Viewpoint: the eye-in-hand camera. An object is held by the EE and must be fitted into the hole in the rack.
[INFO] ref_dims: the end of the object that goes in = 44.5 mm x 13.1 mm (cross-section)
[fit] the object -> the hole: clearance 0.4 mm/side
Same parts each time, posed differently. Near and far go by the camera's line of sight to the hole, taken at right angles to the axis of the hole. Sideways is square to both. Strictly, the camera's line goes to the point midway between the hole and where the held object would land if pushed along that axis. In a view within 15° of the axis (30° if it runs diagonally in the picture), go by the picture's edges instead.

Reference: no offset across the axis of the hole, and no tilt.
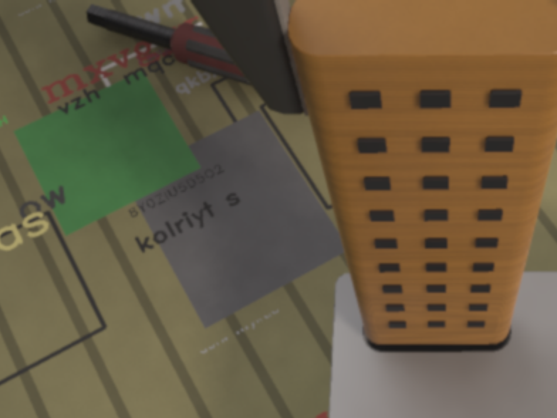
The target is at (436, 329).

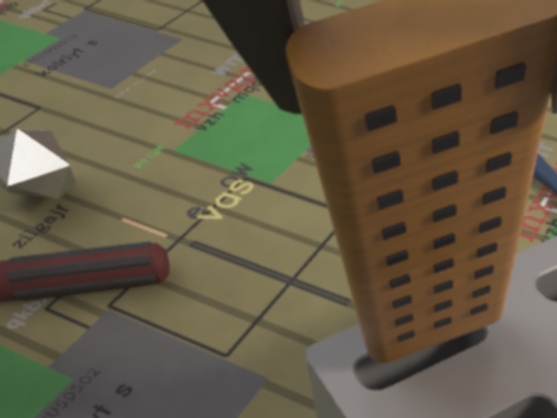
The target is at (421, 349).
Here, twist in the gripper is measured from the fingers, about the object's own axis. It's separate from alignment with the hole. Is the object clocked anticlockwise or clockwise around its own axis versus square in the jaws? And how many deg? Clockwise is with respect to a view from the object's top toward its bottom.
anticlockwise, 21 degrees
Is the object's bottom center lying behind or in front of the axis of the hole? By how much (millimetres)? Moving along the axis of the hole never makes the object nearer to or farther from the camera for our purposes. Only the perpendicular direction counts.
behind, 2.4 mm
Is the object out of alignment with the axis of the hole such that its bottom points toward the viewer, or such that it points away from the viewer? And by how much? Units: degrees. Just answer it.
away, 20 degrees

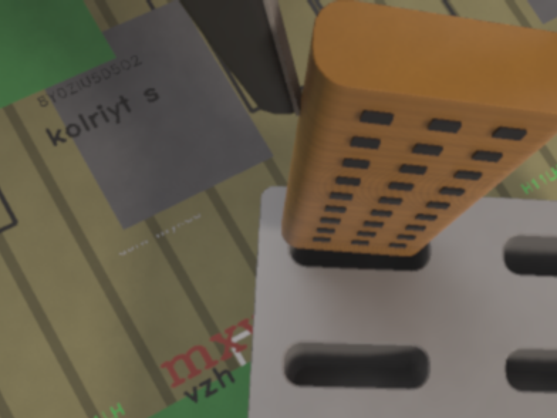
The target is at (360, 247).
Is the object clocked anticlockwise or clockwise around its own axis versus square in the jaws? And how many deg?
clockwise, 2 degrees
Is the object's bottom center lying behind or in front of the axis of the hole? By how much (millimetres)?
behind, 1.8 mm
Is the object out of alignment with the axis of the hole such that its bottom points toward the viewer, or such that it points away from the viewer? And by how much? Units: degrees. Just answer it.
away, 8 degrees

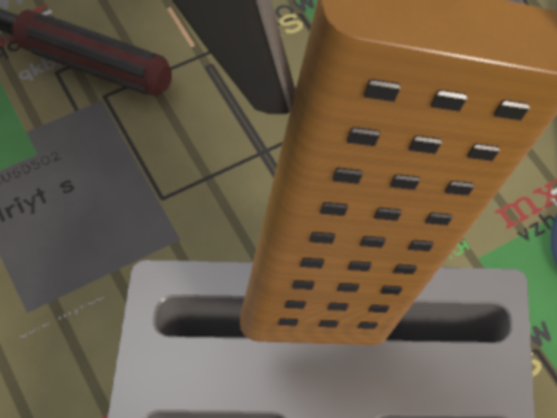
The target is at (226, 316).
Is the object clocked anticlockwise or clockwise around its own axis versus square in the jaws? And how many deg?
anticlockwise, 5 degrees
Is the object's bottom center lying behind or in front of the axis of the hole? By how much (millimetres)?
in front, 20.5 mm

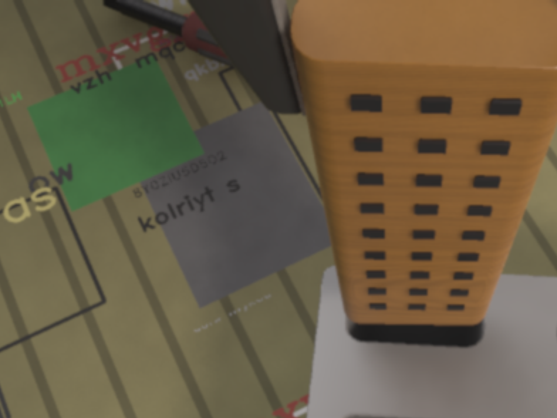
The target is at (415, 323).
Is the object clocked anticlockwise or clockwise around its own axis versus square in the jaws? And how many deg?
0 degrees
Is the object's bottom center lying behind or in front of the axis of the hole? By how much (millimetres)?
0.0 mm
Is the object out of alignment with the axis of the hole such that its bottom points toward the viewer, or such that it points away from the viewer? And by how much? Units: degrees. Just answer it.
away, 3 degrees
